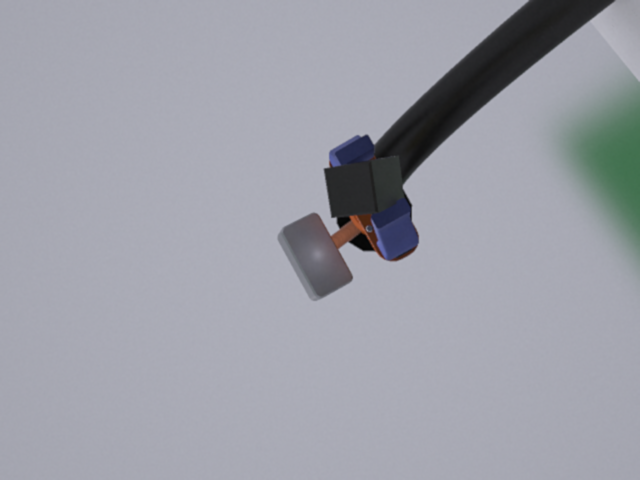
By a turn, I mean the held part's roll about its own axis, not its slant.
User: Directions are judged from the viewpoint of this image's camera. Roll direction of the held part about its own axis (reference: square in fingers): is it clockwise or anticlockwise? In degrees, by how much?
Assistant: clockwise, 23.7°

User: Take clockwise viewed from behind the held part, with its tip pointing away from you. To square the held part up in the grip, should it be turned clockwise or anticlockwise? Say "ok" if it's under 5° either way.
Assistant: clockwise

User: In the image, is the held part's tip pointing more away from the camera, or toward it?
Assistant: toward

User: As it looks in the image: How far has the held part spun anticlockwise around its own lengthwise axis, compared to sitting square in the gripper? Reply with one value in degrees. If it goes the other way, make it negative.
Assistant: -23.7
